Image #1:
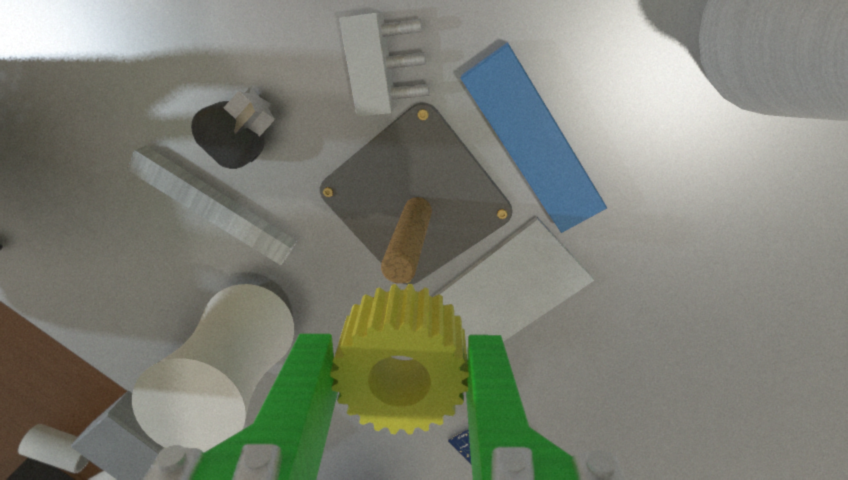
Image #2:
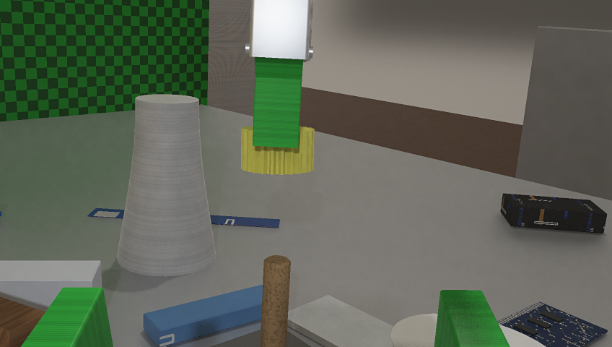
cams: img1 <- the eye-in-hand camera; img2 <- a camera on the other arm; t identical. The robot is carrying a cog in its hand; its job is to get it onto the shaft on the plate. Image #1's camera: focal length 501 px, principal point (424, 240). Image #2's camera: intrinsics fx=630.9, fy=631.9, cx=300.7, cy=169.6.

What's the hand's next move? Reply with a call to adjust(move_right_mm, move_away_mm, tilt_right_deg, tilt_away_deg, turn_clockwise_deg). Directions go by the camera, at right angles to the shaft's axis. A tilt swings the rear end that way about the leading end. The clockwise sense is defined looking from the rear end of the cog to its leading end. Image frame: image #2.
adjust(2.1, -8.8, 2, -5, 0)
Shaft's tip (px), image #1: (397, 269)
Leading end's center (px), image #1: (404, 337)
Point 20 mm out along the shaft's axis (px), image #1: (387, 300)
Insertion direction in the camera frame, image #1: [0.12, -0.43, 0.89]
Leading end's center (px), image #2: (277, 168)
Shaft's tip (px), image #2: (277, 259)
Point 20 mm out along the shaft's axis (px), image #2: (279, 219)
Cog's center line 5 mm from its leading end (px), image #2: (277, 158)
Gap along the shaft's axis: 41.5 mm
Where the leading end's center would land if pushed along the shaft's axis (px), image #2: (273, 252)
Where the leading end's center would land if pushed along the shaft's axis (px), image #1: (422, 265)
